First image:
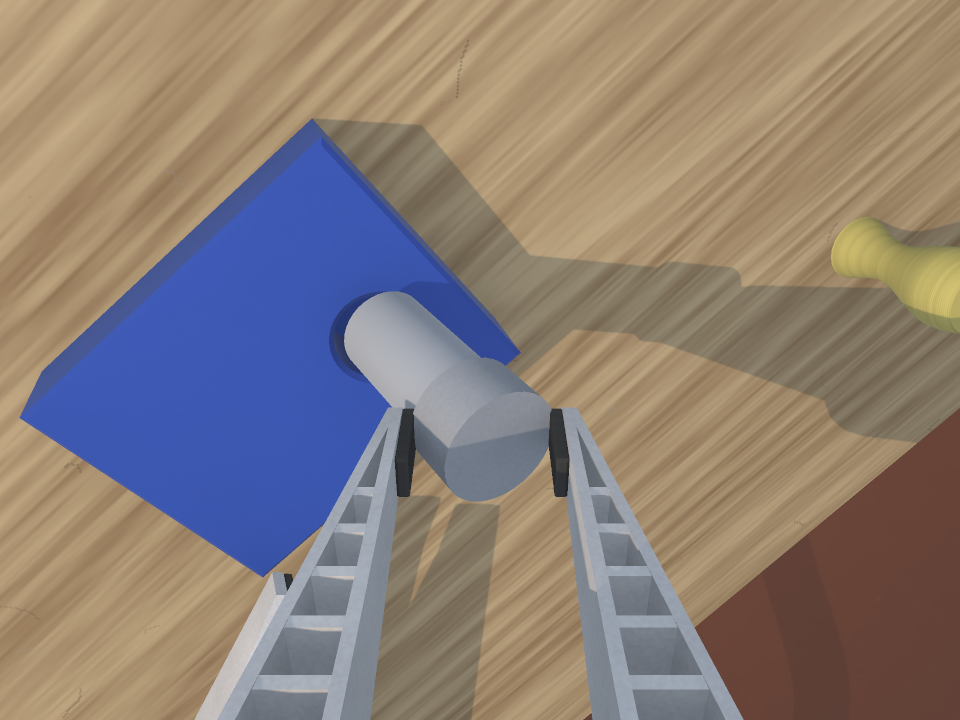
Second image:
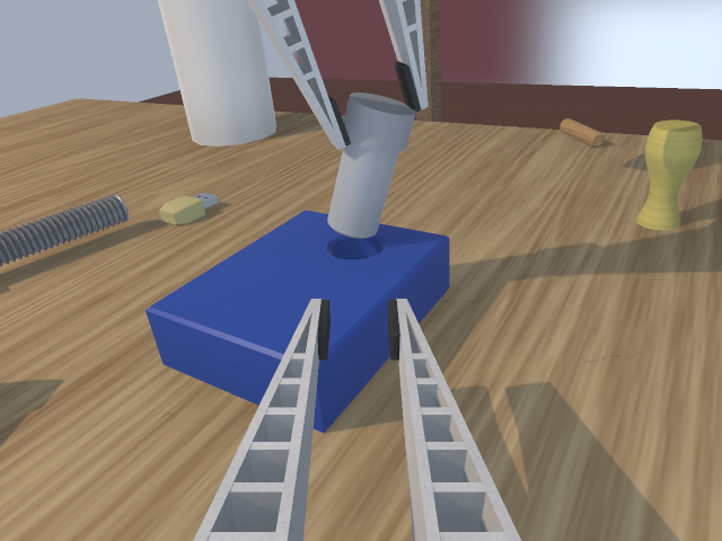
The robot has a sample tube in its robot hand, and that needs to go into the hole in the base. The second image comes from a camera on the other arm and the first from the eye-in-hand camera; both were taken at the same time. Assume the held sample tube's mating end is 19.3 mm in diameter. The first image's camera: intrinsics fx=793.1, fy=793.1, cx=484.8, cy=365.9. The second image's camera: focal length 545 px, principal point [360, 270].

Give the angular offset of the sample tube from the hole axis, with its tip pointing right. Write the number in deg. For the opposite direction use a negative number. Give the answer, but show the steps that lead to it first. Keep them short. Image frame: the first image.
Tip at [383, 329]
30 mm back along its center line: [452, 398]
If it were straight, that would be at [408, 392]
The difference has a component of 38.3 px right
At about 5.29 px/mm, that's 38.3 / 5.29 = 7.2 mm
Its back end leans asin(7.2 / 30) = 14° that way, so its tip points left
Answer: -14

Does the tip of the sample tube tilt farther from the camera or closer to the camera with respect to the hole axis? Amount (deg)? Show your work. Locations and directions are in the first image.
Tip at [383, 329]
30 mm back along its center line: [452, 398]
If it were straight, that would be at [408, 392]
The difference has a component of 26.0 px farther from the camera
At about 4.54 px/mm, that's 26.0 / 4.54 = 5.7 mm
Its back end leans asin(5.7 / 30) = 11° that way, so its tip points closer to the camera
Answer: Closer, 11°

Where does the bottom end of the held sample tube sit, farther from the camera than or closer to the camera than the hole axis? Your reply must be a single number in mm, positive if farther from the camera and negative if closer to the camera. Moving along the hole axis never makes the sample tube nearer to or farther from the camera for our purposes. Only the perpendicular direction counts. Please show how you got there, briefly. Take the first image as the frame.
The first image: tip at [383, 329], hole at [379, 338]
The second image: tip at [351, 227], hole at [356, 245]
Let g be the gap along the axis, d the offset away from the first image's camera, and s the offset to the right in the first image
s ≈ 1.4 mm
In the first image it looks -1.6 mm out along the axis: 0.43 g + 0.9 d - 0.01 s = -1.6
In the second image it looks 6.9 mm out along the axis: 0.89 g - 0.38 d + 0.24 s = 6.9
Solving: g = 5.5 mm, d = -4.4 mm
Answer: -4.4
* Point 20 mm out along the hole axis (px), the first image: [395, 377]
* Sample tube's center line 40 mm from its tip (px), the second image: [377, 124]
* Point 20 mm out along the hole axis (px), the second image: [352, 195]
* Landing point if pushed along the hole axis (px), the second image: [353, 240]
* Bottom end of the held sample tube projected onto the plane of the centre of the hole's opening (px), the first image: [379, 320]

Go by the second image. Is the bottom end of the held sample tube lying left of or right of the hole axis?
Left
